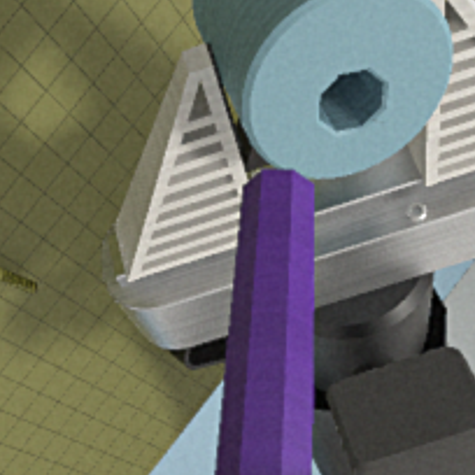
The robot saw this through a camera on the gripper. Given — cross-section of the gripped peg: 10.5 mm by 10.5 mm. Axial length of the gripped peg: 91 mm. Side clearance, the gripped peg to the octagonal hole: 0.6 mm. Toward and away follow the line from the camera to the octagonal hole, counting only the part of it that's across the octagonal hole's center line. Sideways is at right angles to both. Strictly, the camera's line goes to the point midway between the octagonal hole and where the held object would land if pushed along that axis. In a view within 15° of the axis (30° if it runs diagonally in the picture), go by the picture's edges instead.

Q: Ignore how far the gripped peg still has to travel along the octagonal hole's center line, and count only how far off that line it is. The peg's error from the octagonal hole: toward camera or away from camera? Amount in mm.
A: Toward camera, 13.3 mm.

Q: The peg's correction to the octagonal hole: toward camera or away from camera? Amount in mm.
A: Away from camera, 13.3 mm.

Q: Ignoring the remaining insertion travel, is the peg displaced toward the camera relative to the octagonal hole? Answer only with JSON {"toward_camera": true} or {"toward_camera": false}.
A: {"toward_camera": true}

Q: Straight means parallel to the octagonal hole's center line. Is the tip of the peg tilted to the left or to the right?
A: The tip is tilted to the right.

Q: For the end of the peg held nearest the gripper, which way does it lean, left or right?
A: left

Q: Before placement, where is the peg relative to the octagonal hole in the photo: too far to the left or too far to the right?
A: It's too far to the left.

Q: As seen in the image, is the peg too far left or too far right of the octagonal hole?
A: Too far left

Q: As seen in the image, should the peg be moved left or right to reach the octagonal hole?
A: Right
